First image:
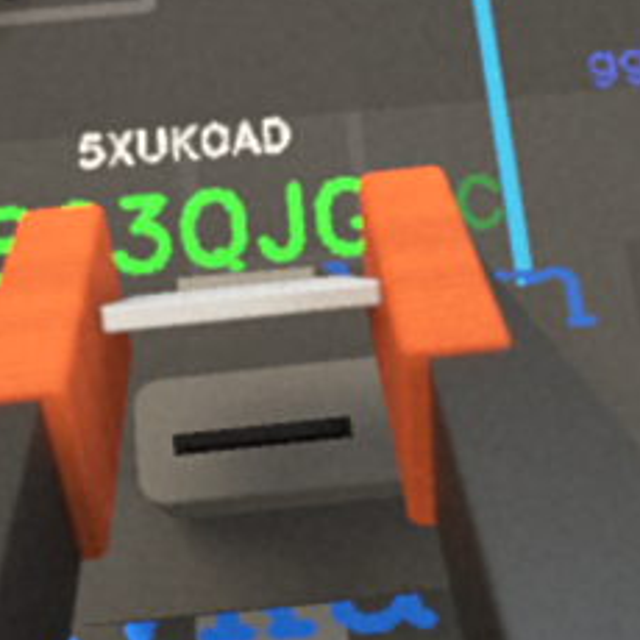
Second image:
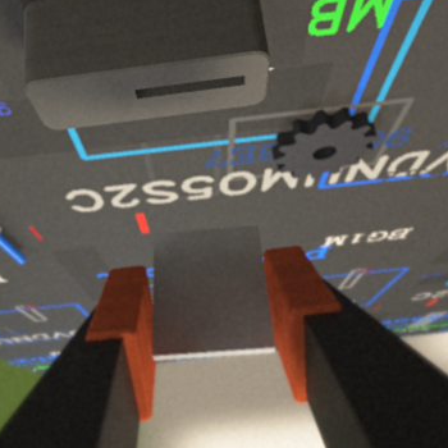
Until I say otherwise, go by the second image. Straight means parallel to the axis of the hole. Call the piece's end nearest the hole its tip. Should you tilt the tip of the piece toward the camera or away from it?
toward
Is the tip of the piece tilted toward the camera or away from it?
away
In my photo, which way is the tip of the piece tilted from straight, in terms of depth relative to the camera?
Away from the camera
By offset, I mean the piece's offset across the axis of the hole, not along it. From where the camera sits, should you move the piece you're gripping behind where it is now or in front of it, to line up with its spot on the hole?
In front
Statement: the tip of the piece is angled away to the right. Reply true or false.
true
